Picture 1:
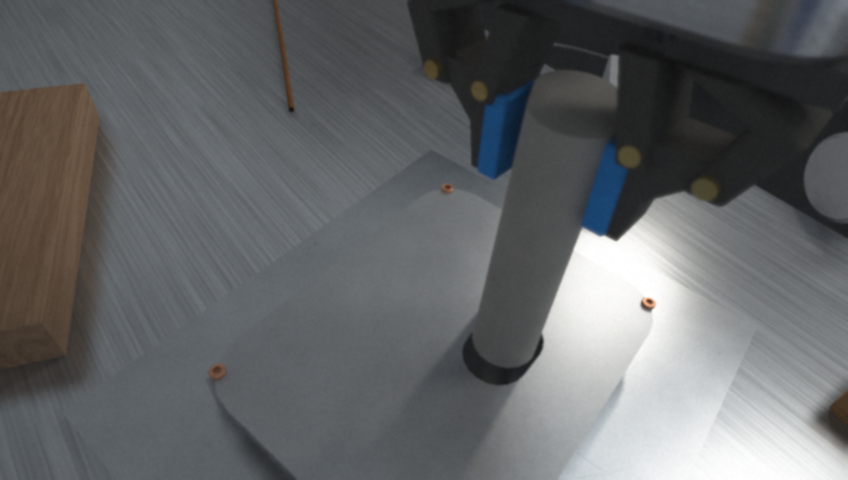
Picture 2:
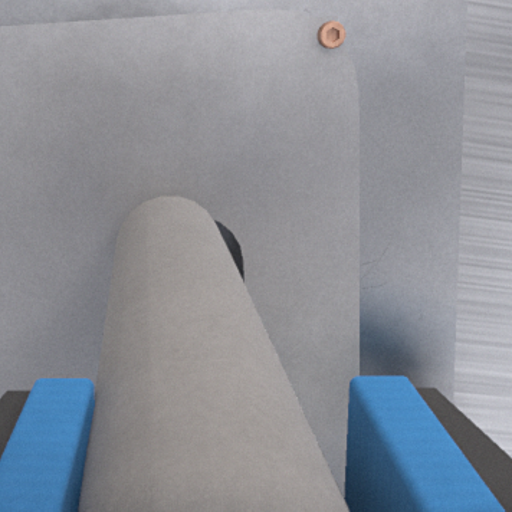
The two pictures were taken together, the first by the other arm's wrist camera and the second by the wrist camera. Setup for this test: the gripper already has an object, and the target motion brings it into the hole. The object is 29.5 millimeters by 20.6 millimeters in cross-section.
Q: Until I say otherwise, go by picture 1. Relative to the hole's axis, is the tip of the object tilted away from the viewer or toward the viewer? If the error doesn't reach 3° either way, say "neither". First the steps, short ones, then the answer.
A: If it were straight, the object would be seen about 36° from end-on
It's seen about 38° from end-on
Its back end leans 38 - 36 = 2° away from the viewer, so its tip points toward the viewer
=> neither
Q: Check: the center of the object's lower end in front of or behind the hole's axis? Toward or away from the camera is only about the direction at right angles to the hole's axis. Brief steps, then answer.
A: Picture 1: tip at [506, 329], hole at [503, 345]
Picture 2: tip at [178, 265], hole at [191, 287]
Let g be the gap along the axis, d the offset away from picture 1's camera, and s the offset to the right in picture 1
s ≈ -0.5 mm
In picture 1 it looks 5.3 mm out along the axis: 0.56 g + 0.83 d = 5.3
In picture 2 it looks -4.6 mm out along the axis: 0.4 g - 0.89 d - 0.19 s = -4.6
Solving: g = 1.0 mm, d = 5.7 mm
=> Behind
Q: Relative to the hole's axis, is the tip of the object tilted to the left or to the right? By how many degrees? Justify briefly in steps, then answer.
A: Tip at [506, 329]
50 mm back along its center line: [541, 217]
If it were straight, that would be at [537, 221]
The difference has a component of 2.2 px to the right
At about 3.85 px/mm, that's 2.2 / 3.85 = 0.6 mm
Its back end leans asin(0.6 / 50) = 1° that way, so its tip points to the left
=> Left, 1°
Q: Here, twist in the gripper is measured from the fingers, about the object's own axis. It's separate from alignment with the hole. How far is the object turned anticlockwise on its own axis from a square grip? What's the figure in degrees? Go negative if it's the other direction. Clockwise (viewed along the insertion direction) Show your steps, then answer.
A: Across its tip, its midline runs from [476, 320] to [537, 338]
Square in the fingers, that would run from [482, 311] to [532, 348]
So it's rolled about 25° anticlockwise
=> 25
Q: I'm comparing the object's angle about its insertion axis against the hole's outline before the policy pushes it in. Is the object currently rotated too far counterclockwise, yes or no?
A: Yes.
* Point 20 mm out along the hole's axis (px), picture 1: [514, 308]
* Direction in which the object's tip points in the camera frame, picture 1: [-0.08, 0.71, 0.70]
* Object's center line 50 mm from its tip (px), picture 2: [204, 407]
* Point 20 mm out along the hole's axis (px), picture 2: [202, 334]
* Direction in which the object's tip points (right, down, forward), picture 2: [-0.06, -0.17, 0.98]
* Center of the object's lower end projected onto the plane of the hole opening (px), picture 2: [178, 263]
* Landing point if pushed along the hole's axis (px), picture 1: [506, 331]
